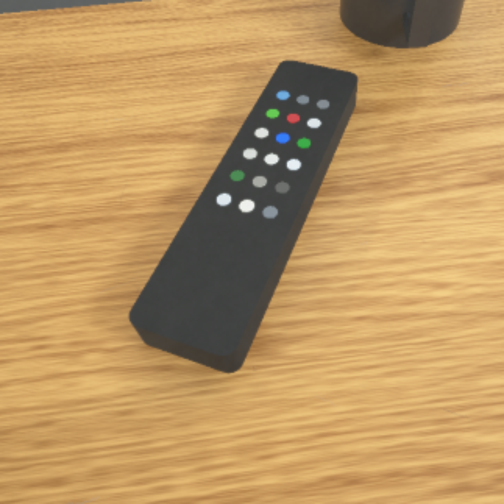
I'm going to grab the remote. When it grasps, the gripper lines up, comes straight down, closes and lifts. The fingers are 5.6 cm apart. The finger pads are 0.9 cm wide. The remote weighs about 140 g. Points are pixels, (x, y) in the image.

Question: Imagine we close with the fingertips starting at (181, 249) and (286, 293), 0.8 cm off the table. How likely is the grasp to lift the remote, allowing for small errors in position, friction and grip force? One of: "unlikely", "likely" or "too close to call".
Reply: too close to call
